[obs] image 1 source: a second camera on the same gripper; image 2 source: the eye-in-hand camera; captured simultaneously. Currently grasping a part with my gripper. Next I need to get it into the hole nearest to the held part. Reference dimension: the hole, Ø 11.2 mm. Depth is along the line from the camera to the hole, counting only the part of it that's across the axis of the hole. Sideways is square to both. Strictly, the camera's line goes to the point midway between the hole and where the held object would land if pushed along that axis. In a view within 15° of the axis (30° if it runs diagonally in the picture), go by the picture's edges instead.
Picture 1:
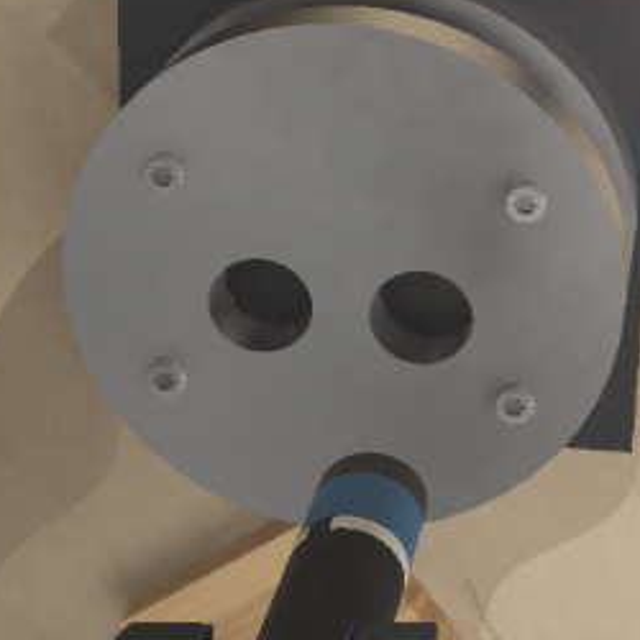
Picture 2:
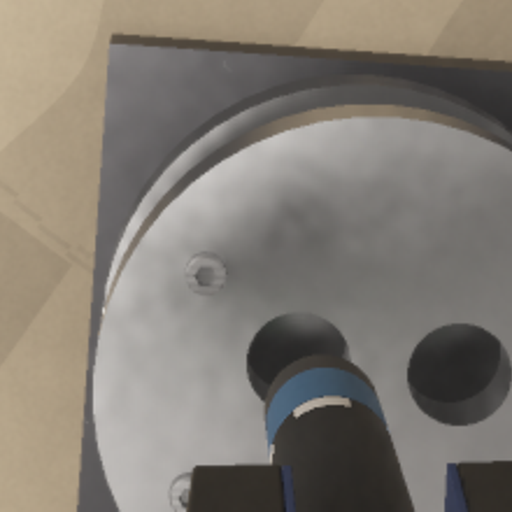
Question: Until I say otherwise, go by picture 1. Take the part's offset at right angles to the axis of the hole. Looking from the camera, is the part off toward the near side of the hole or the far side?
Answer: Far side
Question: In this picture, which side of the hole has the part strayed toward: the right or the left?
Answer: It has strayed toward the right.
